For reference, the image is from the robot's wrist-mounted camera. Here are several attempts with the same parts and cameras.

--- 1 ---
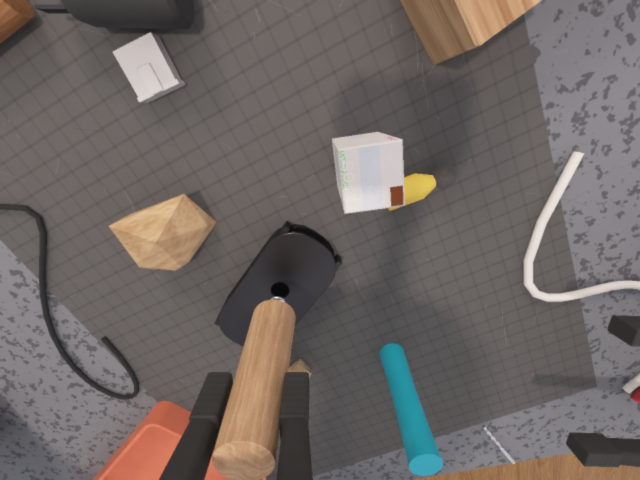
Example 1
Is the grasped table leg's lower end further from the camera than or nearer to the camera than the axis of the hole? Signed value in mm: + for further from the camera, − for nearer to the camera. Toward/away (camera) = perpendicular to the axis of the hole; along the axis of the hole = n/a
0.3

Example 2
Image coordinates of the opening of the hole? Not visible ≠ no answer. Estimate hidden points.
x=280, y=290

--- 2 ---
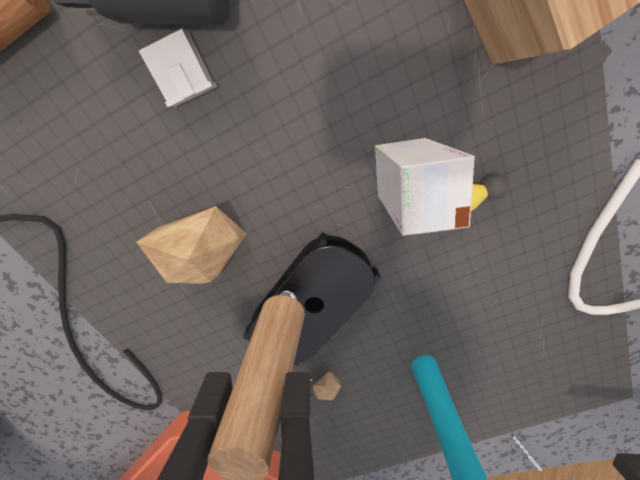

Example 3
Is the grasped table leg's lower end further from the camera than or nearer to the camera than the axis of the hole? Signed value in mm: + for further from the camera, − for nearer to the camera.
-4.9

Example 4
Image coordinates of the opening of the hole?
x=314, y=305

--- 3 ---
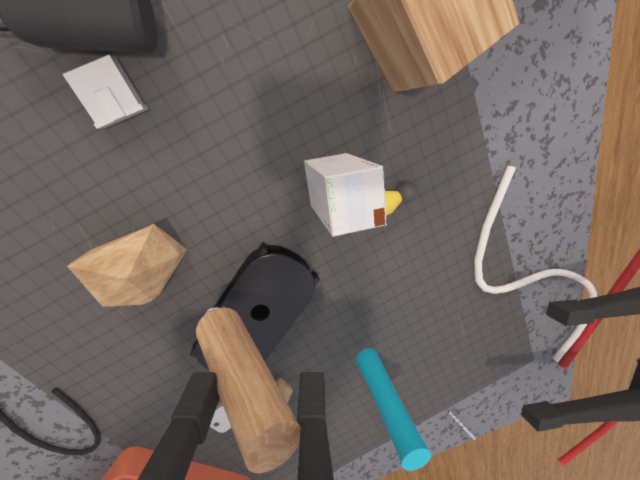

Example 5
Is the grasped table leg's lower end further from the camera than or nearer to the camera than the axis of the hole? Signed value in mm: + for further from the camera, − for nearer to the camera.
-5.1

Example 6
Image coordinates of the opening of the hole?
x=260, y=312

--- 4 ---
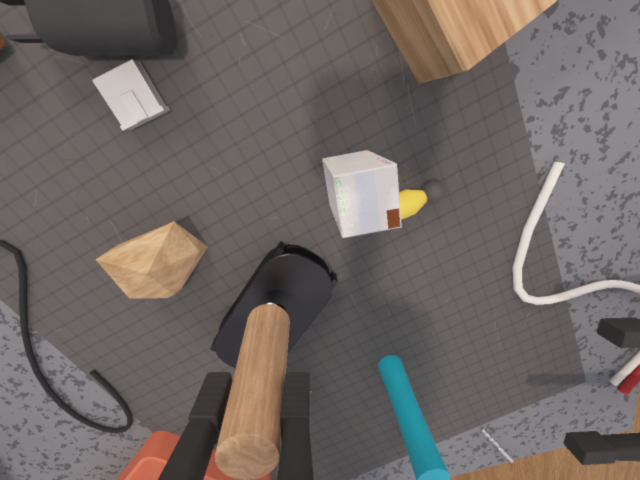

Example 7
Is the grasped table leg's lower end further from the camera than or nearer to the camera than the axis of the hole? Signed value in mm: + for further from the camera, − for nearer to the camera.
-5.6

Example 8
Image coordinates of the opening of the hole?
x=276, y=312

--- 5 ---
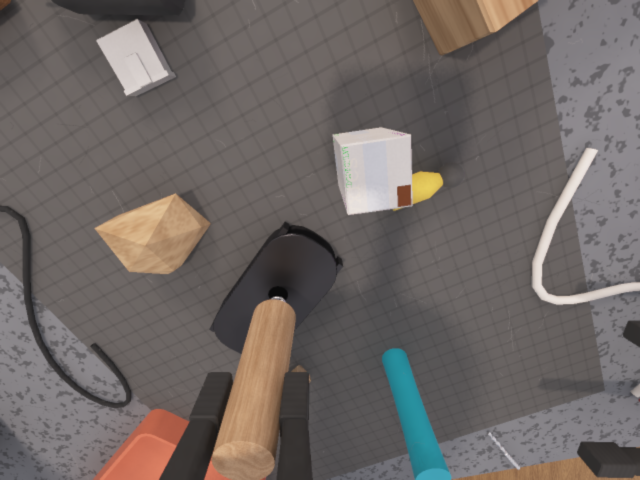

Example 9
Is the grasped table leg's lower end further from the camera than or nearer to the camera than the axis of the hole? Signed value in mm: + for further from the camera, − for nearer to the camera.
2.6

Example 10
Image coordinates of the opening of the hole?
x=278, y=294

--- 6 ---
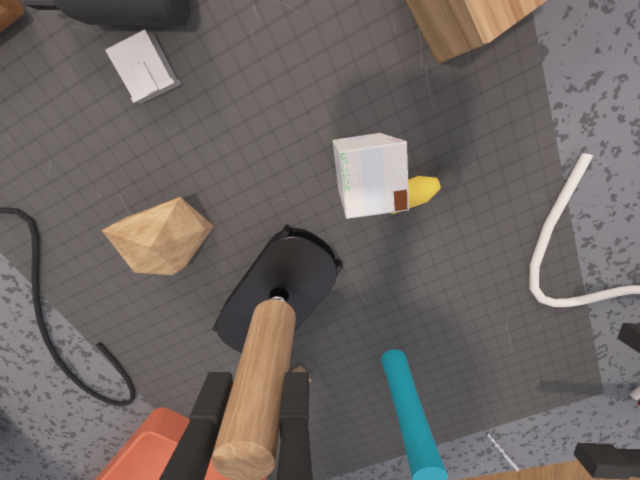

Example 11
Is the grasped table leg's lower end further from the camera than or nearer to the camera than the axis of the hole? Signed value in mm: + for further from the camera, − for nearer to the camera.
0.0

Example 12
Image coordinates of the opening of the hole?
x=279, y=295

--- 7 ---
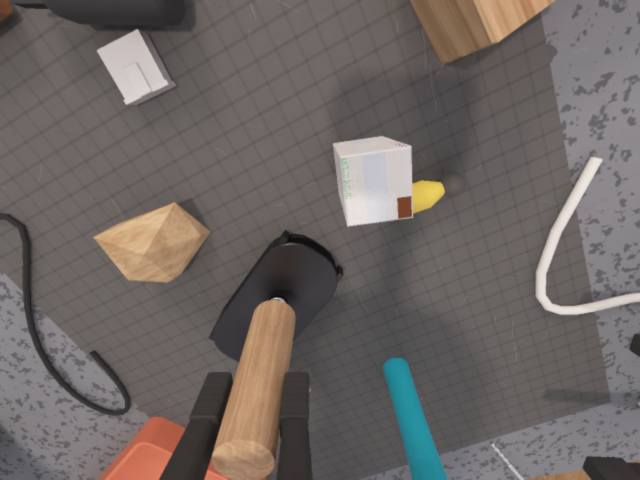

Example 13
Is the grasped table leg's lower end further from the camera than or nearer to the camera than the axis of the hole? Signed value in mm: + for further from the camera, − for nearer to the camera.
-0.5

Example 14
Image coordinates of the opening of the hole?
x=277, y=303

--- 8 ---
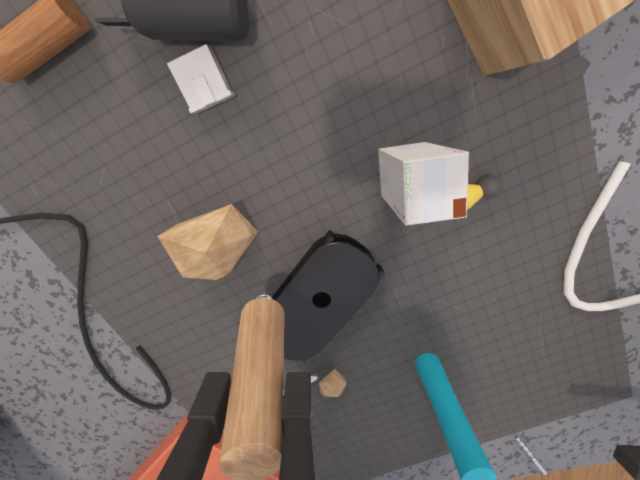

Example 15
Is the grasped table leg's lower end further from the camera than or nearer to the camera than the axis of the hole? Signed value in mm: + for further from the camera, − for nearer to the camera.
-1.5

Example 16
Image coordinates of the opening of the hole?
x=321, y=300
